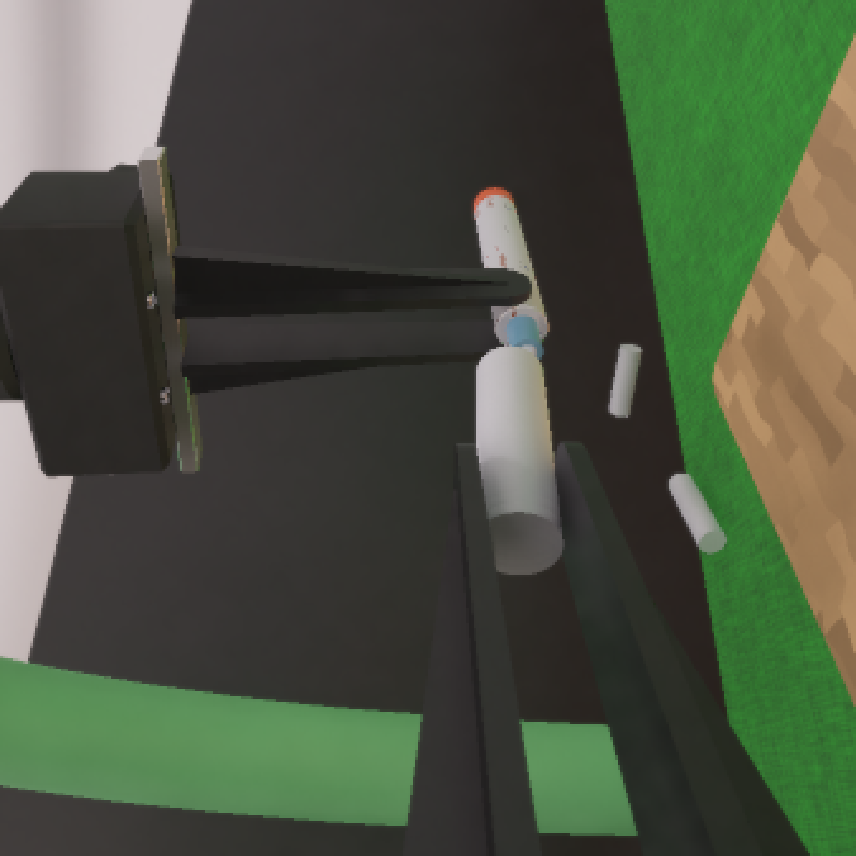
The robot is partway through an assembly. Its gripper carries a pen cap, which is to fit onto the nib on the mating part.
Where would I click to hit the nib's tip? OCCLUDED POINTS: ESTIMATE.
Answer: (531, 368)
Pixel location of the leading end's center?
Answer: (509, 373)
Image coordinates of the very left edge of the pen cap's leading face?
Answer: (476, 378)
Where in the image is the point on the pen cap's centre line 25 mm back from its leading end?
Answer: (513, 447)
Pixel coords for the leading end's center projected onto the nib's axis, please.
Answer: (560, 493)
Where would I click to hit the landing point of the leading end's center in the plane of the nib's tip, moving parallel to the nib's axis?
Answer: (488, 264)
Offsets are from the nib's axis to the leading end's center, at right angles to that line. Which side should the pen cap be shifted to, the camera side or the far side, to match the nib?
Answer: The far side, 37.3 mm.
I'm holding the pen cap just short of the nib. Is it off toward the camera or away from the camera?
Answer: It's off toward the camera.
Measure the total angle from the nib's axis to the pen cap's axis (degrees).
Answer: 4
